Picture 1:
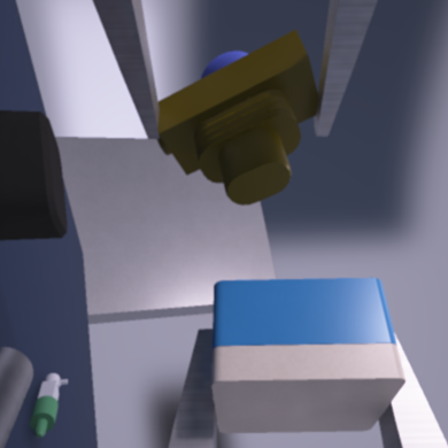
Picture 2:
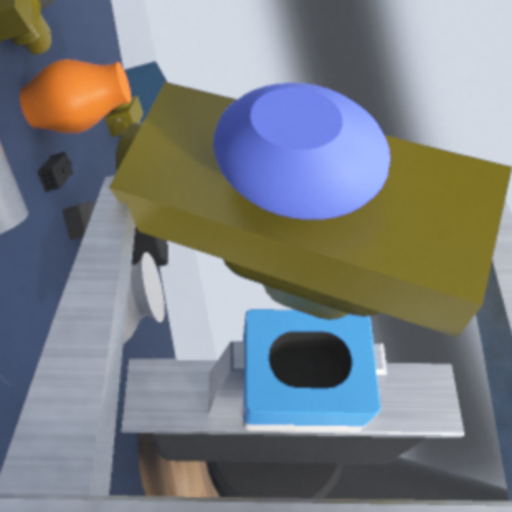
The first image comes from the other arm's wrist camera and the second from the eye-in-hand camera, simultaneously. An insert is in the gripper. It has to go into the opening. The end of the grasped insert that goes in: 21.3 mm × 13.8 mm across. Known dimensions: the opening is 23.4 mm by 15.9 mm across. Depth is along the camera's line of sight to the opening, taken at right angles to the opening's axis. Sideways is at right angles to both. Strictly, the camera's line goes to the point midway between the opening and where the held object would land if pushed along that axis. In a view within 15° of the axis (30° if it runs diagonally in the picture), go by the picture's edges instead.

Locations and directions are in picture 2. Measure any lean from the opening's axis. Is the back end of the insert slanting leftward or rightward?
It slants leftward.
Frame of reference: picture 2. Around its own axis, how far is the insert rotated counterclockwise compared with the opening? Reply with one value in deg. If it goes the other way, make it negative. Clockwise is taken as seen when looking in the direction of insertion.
-22
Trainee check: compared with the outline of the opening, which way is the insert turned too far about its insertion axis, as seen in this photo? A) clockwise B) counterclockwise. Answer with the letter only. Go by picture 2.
A
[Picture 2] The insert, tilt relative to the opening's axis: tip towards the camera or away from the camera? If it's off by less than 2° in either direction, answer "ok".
Away
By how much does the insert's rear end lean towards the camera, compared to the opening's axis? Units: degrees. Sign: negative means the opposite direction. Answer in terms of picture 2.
+8
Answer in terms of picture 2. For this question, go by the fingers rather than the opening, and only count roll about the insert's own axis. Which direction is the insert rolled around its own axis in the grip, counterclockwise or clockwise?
Clockwise
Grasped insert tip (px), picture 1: (258, 185)
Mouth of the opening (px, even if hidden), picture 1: (292, 315)
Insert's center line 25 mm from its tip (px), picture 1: (244, 132)
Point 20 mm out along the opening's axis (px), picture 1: (286, 254)
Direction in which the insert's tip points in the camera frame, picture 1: [0.18, 0.87, -0.47]
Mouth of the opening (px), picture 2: (310, 359)
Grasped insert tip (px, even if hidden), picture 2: (311, 282)
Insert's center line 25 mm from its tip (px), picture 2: (307, 236)
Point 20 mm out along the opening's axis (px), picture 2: (320, 335)
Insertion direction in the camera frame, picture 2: [-0.02, 0.55, 0.84]
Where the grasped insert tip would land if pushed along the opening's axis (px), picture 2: (288, 353)
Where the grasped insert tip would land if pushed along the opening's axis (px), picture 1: (266, 319)
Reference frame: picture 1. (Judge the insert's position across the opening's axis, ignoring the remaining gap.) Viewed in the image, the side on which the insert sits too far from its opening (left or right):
Left
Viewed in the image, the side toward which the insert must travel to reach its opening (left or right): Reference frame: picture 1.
Right
